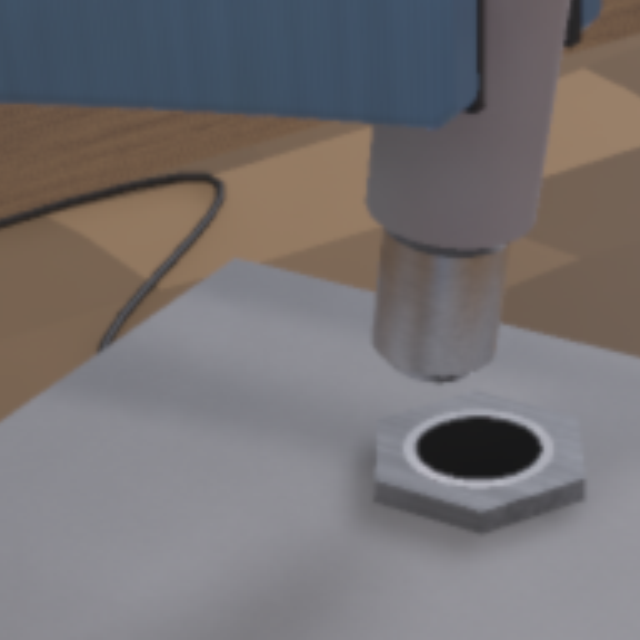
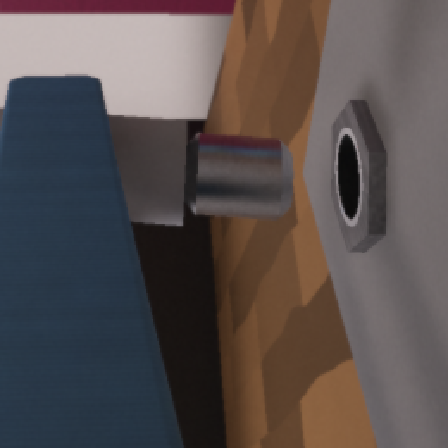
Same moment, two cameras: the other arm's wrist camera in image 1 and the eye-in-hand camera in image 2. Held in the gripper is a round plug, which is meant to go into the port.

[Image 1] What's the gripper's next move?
Swing the round plug's tail end 6° left and 2° farther from the camera, pivoting on its tip. Move the round plug 0.004 m right and 0.001 m farther from the camera. Then slide it straight in.
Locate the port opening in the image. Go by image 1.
[478, 448]
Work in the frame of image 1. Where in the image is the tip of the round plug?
[431, 359]
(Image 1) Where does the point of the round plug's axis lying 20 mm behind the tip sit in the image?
[459, 136]
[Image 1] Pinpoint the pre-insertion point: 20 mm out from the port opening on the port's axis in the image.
[483, 235]
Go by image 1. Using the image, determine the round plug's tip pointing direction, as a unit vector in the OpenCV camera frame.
[-0.07, 0.72, 0.68]
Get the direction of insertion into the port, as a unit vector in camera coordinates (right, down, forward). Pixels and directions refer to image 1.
[0.03, 0.76, 0.65]
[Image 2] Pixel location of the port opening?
[348, 176]
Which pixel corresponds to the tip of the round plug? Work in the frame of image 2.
[290, 180]
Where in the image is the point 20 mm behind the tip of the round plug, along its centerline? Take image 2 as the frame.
[140, 169]
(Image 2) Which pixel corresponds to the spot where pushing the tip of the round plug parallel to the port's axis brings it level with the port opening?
[357, 180]
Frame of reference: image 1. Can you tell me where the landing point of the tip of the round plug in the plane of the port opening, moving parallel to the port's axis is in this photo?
[431, 451]
